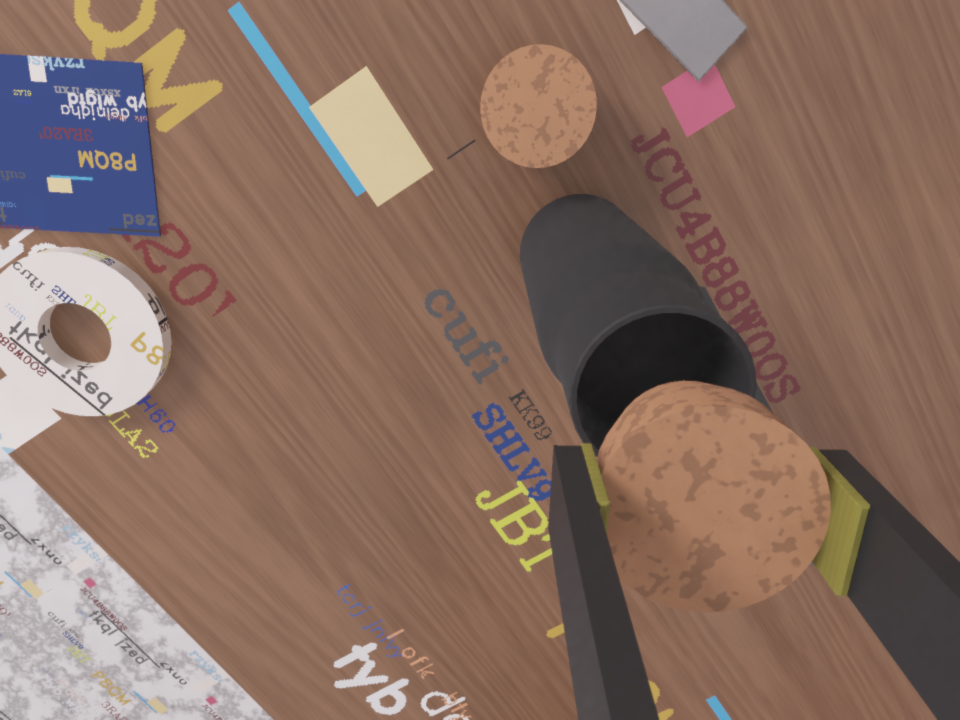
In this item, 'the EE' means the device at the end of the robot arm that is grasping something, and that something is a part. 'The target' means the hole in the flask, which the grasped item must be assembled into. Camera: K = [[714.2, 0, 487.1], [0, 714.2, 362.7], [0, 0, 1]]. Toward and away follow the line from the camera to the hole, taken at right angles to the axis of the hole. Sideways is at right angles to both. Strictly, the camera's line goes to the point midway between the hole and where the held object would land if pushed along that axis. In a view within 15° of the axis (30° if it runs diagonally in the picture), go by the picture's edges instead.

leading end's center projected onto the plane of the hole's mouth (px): (668, 422)
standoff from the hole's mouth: 10 mm
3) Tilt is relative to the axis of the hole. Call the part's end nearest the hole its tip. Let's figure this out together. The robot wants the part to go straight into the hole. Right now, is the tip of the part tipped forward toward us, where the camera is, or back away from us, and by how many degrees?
Back away from us, 6 degrees.
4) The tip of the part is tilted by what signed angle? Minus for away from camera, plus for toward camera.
-6°
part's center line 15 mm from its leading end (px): (698, 488)
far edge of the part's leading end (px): (714, 502)
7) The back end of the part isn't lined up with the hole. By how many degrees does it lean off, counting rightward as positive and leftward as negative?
-4°
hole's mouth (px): (663, 395)
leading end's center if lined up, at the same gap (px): (676, 419)
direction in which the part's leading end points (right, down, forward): [0.09, -0.31, 0.95]
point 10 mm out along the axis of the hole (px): (677, 419)
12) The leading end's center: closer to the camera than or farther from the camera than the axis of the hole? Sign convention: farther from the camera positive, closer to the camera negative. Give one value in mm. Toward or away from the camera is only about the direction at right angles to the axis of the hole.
6
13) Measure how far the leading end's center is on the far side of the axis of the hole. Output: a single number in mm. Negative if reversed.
6
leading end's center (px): (682, 447)
